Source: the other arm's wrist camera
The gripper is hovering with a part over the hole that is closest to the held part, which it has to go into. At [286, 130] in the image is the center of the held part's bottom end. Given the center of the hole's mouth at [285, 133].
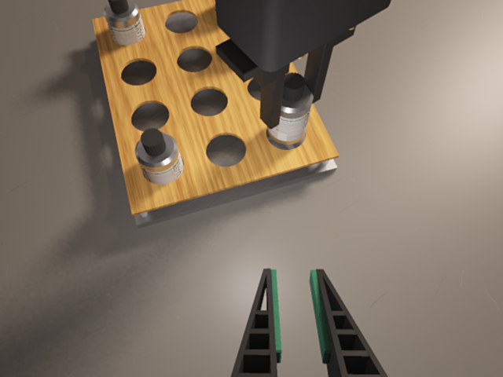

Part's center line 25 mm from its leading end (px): [289, 108]
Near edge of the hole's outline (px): [283, 149]
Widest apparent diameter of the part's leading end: 33 px
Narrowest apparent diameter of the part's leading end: 27 px
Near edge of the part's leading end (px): [284, 143]
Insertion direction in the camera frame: [-0.01, 0.45, 0.89]
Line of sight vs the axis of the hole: 35 degrees
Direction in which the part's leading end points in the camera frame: [-0.01, 0.45, 0.89]
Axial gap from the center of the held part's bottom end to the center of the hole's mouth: 4.0 mm
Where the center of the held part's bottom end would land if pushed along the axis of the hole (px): [285, 133]
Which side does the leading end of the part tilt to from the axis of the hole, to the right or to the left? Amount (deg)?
0 degrees
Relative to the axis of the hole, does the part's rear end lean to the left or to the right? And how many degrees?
0 degrees
